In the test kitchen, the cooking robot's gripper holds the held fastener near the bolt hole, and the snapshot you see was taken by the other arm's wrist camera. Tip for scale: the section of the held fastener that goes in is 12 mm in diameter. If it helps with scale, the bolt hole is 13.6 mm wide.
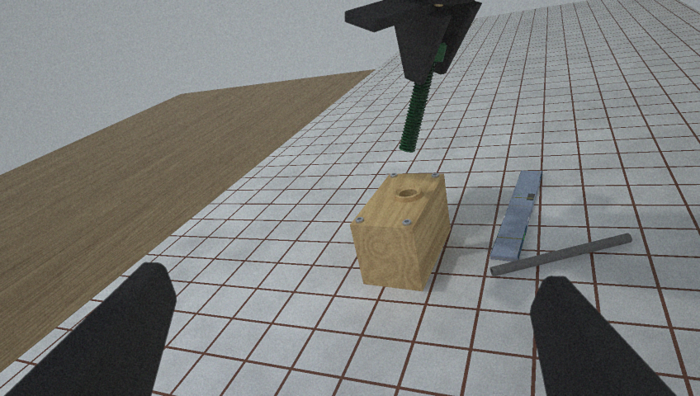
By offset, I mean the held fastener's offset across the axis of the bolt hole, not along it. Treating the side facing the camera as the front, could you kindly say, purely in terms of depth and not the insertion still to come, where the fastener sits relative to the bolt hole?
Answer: In front of it
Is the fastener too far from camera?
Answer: No
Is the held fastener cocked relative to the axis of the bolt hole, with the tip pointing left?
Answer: Yes
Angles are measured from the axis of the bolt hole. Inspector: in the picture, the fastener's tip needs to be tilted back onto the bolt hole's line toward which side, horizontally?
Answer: Right
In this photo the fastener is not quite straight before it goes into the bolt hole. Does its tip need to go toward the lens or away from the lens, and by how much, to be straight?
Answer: Away from the lens, 4°
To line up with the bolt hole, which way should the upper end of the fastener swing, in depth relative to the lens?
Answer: Toward the lens
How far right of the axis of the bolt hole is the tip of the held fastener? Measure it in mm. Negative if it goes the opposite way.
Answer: 4
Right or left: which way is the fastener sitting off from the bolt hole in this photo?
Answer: right
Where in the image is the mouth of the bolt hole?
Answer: x=407, y=191
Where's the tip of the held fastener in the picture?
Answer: x=406, y=149
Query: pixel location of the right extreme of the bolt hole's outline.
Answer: x=416, y=189
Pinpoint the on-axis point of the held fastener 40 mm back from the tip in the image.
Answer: x=420, y=93
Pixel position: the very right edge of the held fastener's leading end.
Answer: x=414, y=151
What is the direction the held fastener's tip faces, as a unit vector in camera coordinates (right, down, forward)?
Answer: [-0.18, 0.90, 0.39]
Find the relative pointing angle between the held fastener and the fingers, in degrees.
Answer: 18°
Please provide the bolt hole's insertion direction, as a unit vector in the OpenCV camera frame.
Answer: [0.20, 0.88, 0.44]
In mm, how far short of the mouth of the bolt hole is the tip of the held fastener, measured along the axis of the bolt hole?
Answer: 33 mm
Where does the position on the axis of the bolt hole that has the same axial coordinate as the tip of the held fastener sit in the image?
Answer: x=400, y=149
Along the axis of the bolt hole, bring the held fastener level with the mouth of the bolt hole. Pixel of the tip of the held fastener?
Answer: x=413, y=191
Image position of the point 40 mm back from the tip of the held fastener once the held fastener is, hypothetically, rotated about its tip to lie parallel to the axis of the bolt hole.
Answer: x=398, y=94
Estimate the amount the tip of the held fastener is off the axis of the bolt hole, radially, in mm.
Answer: 5 mm
